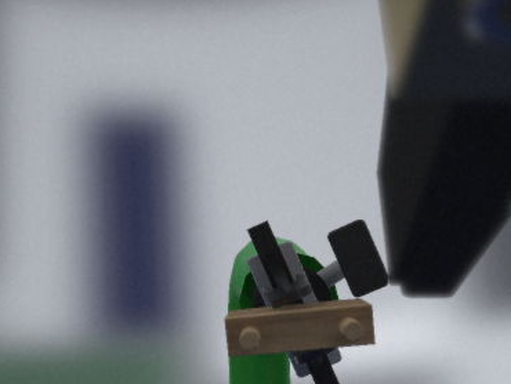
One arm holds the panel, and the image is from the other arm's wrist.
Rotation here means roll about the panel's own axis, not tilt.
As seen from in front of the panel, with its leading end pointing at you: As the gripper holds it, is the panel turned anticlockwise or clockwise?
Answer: Clockwise

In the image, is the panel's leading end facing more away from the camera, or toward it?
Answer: Toward

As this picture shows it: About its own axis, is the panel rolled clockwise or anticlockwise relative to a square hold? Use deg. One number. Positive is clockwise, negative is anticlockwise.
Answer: 18

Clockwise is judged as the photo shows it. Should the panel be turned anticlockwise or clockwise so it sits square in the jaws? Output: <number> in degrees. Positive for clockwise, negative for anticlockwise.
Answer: -18

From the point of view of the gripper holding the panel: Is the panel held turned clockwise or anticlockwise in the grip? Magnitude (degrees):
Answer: 18° anticlockwise
